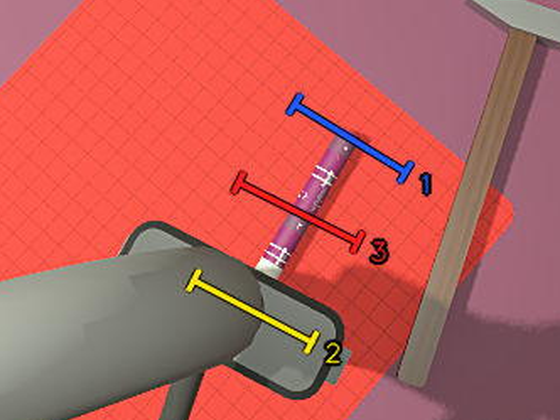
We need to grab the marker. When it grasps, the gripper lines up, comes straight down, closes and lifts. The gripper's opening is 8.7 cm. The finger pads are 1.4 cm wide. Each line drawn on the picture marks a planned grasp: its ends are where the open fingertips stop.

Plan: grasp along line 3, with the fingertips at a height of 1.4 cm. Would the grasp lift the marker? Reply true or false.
false
